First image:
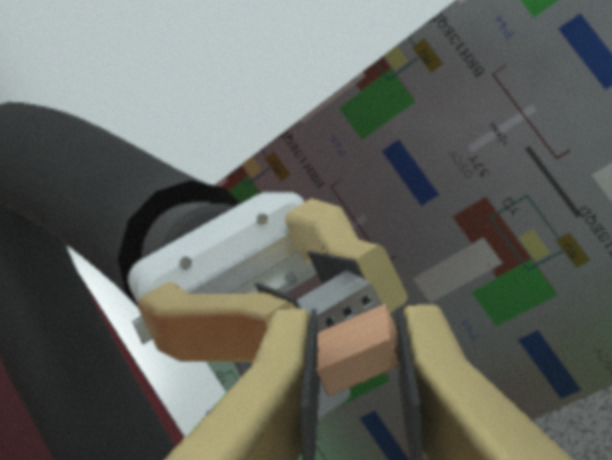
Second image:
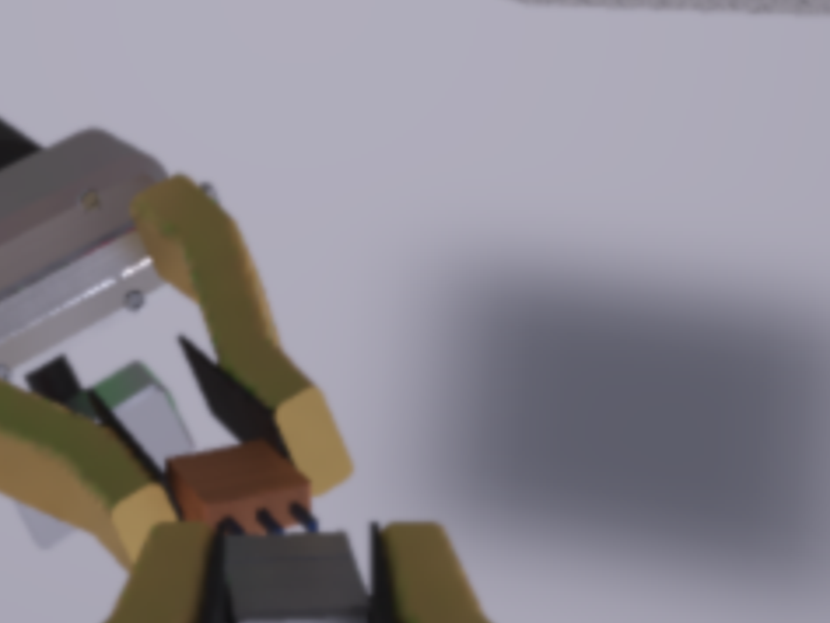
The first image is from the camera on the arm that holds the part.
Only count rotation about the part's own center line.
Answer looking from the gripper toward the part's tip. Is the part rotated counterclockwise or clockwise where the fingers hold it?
Counterclockwise
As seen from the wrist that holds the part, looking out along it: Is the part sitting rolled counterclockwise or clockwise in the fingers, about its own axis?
Counterclockwise
